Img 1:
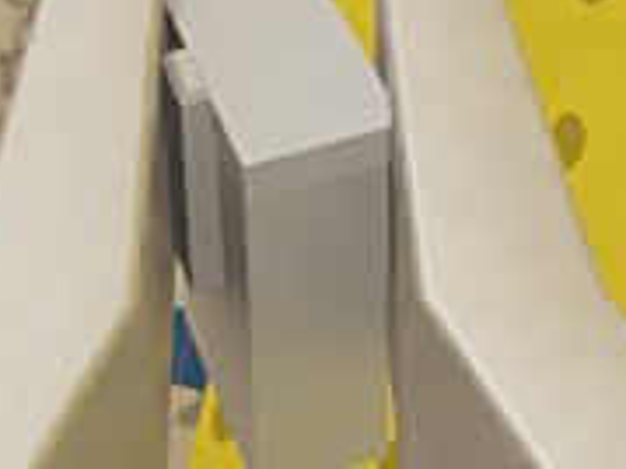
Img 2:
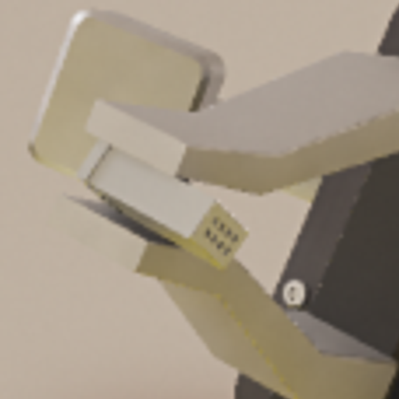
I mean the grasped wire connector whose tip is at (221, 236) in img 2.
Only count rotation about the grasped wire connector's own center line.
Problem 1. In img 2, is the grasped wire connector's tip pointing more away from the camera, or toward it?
Toward

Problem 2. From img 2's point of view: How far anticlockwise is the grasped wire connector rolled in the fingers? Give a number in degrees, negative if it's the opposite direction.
-19

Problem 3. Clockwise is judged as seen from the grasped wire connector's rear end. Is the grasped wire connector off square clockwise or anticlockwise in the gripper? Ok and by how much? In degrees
Anticlockwise, 19°

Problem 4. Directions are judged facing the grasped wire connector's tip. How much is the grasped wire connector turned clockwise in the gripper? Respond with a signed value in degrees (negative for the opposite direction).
19
